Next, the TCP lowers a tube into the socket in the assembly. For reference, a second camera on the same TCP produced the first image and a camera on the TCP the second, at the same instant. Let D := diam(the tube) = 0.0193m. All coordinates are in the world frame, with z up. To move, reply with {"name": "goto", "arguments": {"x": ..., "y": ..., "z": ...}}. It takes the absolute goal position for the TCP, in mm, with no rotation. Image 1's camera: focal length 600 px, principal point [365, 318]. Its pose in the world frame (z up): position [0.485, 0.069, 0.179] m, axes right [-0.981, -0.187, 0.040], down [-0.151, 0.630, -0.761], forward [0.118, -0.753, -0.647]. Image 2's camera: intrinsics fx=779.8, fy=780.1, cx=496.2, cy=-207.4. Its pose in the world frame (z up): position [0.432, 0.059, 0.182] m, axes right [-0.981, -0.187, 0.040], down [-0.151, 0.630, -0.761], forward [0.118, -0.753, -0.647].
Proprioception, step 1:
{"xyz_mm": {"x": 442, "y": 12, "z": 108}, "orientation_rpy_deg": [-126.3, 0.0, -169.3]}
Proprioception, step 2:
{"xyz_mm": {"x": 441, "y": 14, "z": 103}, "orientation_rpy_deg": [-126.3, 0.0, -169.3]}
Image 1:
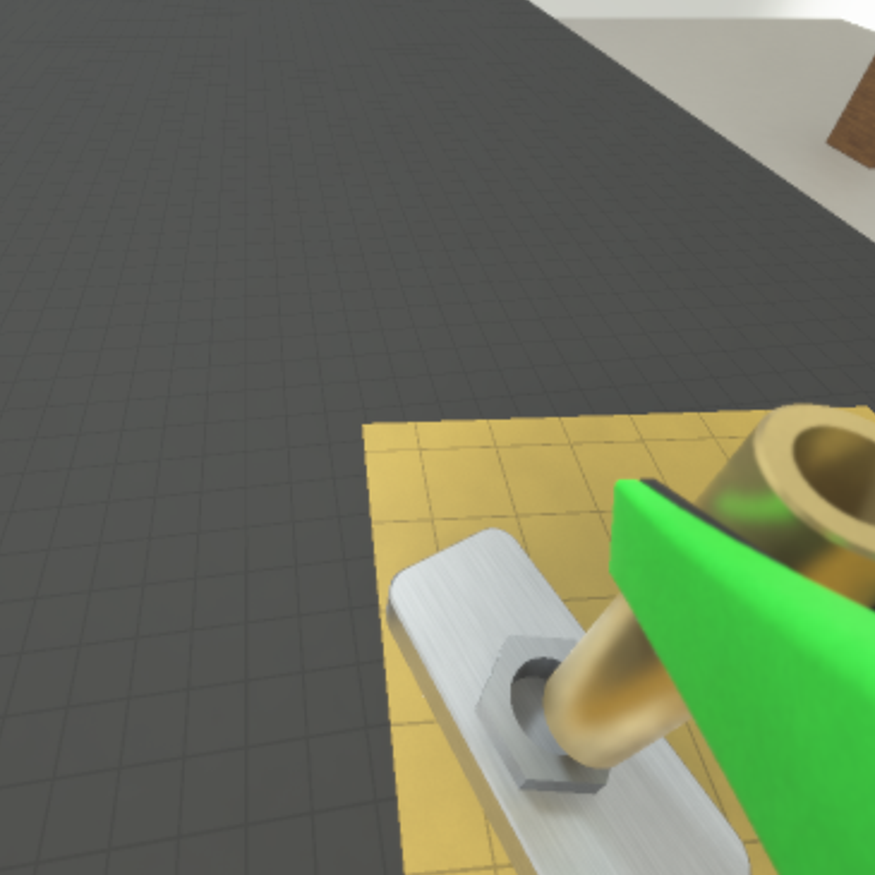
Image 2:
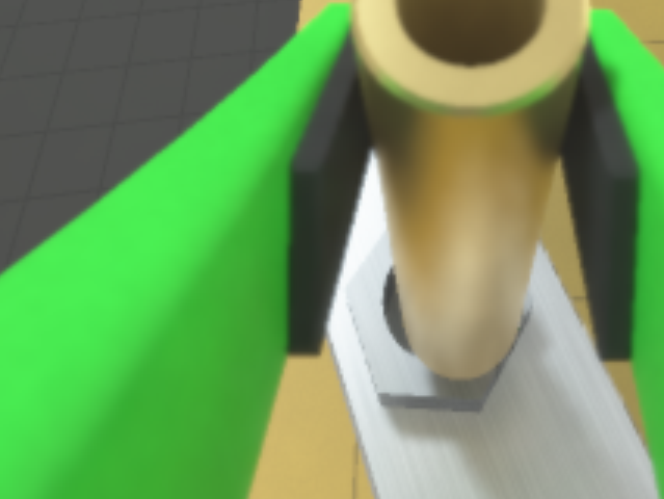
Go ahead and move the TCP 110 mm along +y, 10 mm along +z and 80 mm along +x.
{"name": "goto", "arguments": {"x": 521, "y": 124, "z": 113}}

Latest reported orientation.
[-126.3, 0.0, -169.3]

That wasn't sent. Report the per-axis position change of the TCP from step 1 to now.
{"x": -1, "y": 2, "z": -5}

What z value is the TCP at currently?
103 mm
